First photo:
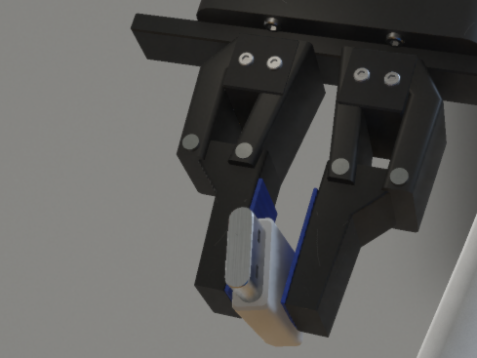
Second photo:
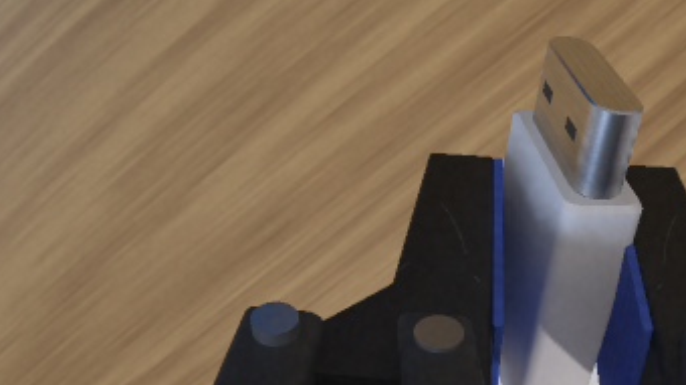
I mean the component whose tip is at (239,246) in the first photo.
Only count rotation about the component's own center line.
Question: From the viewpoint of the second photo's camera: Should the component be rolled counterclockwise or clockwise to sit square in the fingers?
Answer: clockwise

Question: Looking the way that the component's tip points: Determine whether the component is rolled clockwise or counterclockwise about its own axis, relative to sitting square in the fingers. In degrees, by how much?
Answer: clockwise, 13.2°

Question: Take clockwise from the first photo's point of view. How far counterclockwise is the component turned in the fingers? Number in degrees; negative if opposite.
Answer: 13.2
